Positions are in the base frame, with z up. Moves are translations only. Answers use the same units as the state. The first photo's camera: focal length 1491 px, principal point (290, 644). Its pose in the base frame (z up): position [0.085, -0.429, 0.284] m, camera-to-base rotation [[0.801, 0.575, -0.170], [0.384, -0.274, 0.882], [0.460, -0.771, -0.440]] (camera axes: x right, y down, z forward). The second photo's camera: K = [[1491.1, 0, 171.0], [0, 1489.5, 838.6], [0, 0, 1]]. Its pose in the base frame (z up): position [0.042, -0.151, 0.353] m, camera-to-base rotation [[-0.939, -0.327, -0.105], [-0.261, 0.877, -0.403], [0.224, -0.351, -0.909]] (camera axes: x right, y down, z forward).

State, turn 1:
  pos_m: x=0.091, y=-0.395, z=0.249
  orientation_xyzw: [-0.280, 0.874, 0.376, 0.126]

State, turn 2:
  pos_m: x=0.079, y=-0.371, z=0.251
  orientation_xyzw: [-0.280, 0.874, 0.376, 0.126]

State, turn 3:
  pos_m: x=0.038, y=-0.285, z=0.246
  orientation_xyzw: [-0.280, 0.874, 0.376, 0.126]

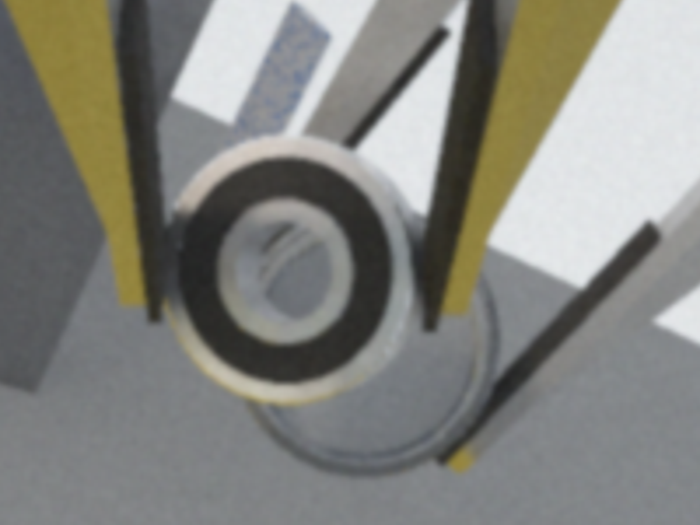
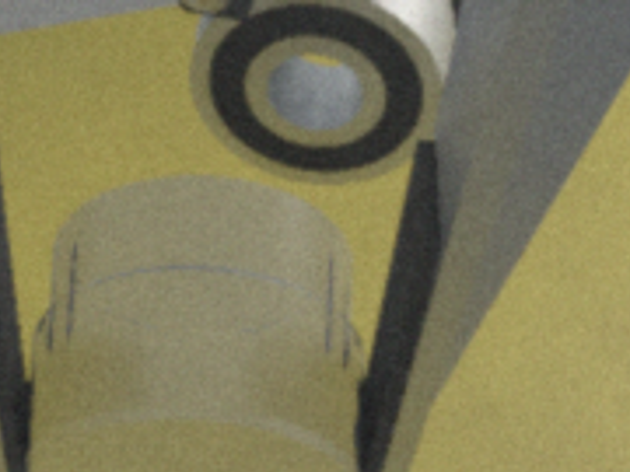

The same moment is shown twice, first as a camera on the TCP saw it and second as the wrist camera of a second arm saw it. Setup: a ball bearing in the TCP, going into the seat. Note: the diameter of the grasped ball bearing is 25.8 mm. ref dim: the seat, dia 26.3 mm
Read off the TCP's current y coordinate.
-0.285
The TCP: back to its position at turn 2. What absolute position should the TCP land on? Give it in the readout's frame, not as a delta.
x=0.079, y=-0.371, z=0.251
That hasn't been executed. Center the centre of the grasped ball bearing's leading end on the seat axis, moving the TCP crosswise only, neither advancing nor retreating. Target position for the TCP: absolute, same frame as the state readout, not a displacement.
x=0.048, y=-0.283, z=0.241
